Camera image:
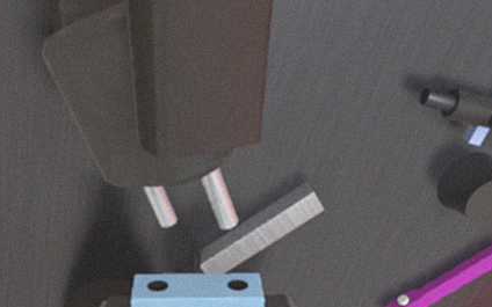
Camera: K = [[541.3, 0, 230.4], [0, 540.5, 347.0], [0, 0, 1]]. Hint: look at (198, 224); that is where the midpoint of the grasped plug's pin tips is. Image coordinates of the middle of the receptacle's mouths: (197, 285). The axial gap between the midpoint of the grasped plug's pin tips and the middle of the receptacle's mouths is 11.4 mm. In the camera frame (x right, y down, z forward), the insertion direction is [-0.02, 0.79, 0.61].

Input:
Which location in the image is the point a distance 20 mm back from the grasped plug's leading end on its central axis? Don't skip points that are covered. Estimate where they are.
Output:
(165, 144)
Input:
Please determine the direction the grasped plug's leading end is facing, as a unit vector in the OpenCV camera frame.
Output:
[0.32, 0.72, 0.61]
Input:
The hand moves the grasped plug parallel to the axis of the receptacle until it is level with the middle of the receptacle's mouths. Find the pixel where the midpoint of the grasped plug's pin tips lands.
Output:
(198, 266)
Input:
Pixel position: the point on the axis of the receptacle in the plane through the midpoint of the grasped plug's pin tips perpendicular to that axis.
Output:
(197, 241)
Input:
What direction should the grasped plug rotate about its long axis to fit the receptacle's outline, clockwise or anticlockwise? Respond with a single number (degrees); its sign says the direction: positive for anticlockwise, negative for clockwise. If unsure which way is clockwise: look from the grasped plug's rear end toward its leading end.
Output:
37.5
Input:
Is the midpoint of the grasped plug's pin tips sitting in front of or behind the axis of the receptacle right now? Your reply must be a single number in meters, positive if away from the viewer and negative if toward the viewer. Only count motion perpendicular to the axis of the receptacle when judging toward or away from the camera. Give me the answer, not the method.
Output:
0.009
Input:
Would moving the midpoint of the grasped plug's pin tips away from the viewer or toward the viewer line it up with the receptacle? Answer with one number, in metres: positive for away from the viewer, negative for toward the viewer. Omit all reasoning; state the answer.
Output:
-0.009
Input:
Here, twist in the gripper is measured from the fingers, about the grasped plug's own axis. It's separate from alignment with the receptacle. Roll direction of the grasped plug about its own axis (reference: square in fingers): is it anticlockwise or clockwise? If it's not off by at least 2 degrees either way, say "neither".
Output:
anticlockwise
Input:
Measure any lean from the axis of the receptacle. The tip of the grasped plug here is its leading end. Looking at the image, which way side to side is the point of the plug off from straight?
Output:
Right
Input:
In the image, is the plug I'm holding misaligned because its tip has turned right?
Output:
Yes
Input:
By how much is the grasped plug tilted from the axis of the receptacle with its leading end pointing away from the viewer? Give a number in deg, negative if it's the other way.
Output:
1.4
